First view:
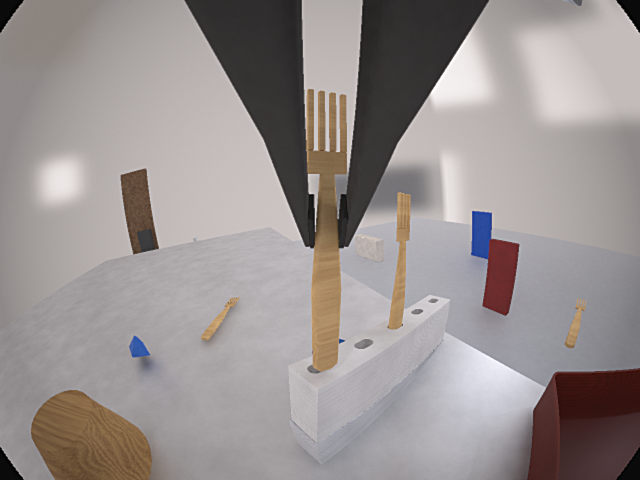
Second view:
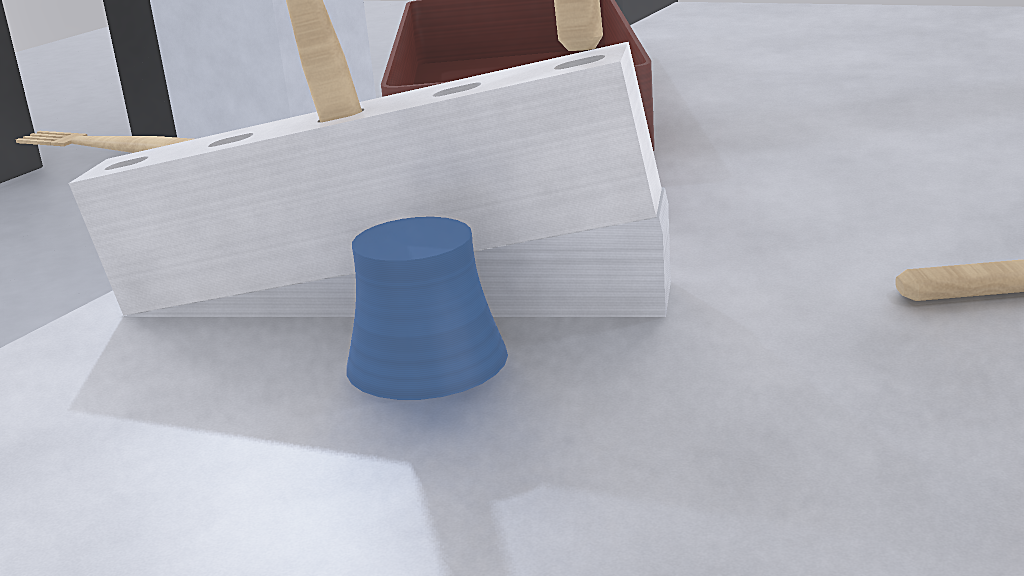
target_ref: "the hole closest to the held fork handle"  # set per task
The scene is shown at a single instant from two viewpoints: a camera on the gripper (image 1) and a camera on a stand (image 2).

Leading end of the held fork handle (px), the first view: (325, 367)
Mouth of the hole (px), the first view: (319, 366)
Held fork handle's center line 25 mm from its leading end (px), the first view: (325, 336)
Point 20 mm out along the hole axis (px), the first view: (320, 340)
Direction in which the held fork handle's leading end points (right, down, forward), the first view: [0.00, 0.97, 0.26]
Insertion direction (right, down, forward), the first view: [-0.02, 0.99, 0.10]
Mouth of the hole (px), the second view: (579, 62)
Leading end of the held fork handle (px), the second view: (581, 49)
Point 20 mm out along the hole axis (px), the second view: (565, 2)
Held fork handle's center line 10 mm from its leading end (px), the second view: (578, 19)
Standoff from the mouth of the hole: 2.8 mm
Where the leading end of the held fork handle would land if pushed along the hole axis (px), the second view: (583, 57)
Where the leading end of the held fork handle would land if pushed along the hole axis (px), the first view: (325, 371)
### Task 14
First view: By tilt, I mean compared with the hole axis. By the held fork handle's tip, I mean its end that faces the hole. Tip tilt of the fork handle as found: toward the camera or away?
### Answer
As found, the tip is tilted 9° away from the camera.
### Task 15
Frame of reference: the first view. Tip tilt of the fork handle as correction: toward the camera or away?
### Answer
As correction, the tip should be tilted 9° toward the camera.
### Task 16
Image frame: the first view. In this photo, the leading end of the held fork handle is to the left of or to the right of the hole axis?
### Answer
Right
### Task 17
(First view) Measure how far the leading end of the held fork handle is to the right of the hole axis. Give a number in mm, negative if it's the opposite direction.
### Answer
3.4
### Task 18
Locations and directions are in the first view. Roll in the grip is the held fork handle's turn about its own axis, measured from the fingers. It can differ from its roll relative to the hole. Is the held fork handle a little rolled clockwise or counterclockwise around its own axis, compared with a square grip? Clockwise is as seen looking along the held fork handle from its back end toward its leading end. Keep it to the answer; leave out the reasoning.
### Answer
Counterclockwise
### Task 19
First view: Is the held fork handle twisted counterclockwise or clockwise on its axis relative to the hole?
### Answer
Clockwise
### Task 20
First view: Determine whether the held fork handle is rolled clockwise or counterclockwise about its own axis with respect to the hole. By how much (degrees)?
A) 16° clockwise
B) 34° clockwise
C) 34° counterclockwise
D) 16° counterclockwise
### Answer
A
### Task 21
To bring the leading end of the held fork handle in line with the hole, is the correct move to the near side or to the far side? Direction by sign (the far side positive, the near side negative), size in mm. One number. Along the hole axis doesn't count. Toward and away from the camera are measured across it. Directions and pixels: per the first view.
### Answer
4.8
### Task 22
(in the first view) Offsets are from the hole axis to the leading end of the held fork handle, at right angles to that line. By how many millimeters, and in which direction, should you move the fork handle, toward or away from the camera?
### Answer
4.8 mm away from the camera
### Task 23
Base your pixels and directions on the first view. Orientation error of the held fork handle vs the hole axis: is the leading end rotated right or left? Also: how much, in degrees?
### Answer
1° right
